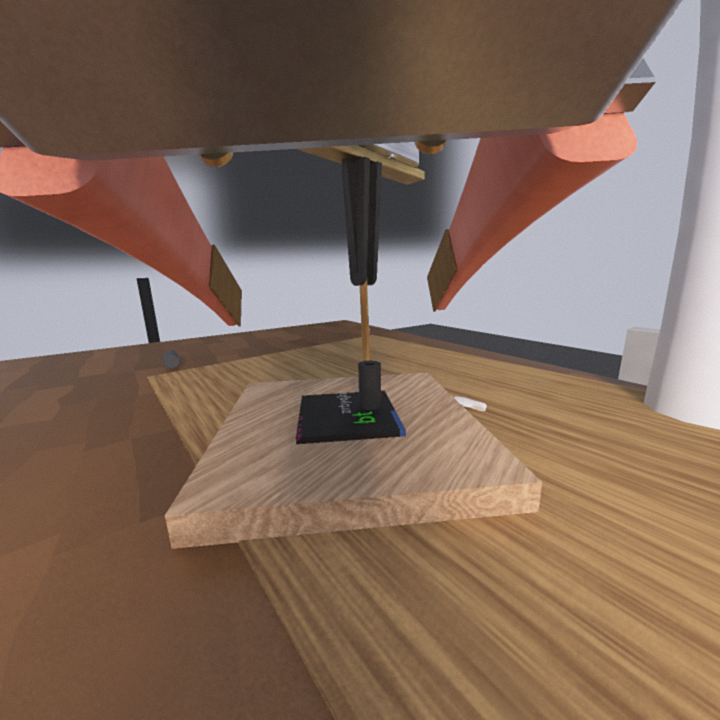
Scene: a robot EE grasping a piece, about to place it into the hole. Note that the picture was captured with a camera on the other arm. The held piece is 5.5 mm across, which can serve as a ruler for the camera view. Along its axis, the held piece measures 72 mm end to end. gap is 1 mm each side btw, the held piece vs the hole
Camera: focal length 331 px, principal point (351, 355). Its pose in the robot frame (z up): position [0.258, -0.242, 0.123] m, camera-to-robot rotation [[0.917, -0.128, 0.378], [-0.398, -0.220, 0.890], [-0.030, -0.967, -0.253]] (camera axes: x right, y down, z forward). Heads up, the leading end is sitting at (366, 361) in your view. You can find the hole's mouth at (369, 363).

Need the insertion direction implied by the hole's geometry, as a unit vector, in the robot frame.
[0.00, 0.00, -1.00]

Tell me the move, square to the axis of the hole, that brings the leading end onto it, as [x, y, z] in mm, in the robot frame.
[3.5, 2.7, 0.0]

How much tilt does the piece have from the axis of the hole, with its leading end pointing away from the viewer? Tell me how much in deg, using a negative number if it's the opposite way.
+4

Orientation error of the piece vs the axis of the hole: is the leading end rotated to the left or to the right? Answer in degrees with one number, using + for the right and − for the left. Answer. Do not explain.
+1

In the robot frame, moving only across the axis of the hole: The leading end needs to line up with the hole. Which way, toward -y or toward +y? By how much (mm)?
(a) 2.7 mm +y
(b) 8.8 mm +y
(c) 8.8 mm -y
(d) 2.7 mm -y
a

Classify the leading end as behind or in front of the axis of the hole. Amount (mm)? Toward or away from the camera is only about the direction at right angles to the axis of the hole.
Hard to tell from this view: probably between 13.0 mm in front and 1.0 mm in front. I'd look again from closer, or from another side.

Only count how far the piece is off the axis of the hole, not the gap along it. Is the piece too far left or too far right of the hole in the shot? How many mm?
Left, 2.0 mm

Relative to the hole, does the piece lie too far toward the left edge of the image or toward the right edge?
It lies too far toward the left edge.

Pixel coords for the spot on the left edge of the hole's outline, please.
(364, 363)

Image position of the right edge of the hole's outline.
(374, 363)

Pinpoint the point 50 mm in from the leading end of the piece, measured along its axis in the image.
(363, 292)

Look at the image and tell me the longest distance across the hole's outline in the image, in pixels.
10 px

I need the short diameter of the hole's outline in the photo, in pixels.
3 px

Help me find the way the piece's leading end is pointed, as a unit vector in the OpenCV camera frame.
[0.06, 0.95, 0.32]

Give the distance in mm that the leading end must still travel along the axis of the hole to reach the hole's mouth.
2.6 mm

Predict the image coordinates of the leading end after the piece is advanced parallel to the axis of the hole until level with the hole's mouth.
(366, 365)

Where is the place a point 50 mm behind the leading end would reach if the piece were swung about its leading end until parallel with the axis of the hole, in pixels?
(365, 291)

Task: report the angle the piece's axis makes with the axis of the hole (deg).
4°
